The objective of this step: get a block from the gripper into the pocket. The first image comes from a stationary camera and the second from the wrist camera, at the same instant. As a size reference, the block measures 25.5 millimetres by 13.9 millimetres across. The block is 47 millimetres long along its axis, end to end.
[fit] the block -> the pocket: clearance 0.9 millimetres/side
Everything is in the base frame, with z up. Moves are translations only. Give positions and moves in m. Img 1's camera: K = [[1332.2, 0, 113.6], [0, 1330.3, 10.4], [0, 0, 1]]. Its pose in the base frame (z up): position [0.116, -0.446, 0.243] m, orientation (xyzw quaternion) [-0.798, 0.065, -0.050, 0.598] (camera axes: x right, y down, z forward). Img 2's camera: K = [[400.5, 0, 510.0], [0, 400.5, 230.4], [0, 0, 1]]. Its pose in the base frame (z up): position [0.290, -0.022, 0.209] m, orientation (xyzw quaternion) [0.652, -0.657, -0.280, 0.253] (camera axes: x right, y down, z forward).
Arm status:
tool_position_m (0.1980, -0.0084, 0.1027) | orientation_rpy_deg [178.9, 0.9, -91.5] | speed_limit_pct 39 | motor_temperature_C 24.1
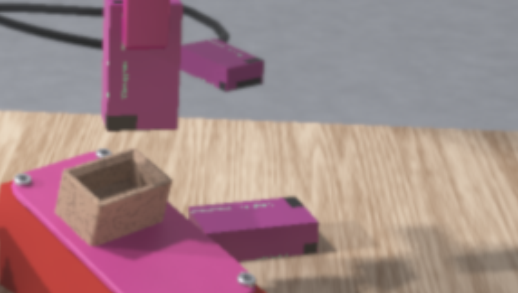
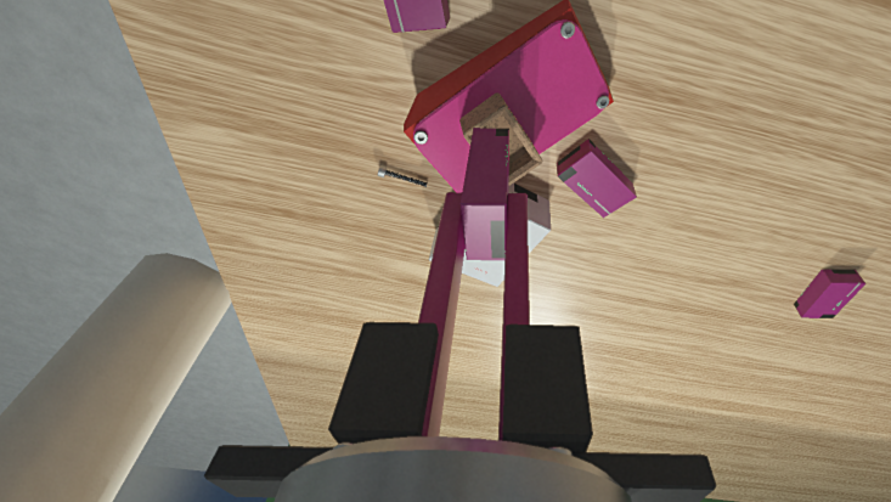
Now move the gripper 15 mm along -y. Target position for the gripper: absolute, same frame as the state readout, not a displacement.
(0.1980, -0.0234, 0.1027)
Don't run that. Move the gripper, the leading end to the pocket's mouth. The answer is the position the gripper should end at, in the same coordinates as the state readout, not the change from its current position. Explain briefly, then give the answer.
Now at (0.1980, -0.0084, 0.1027)
Move by (-0.0082, -0.0043, -0.0174)
x: 0.1980 - 0.0082 = 0.1898
y: -0.0084 - 0.0043 = -0.0127
z: 0.1027 - 0.0174 = 0.0853
=> (0.1898, -0.0127, 0.0853)
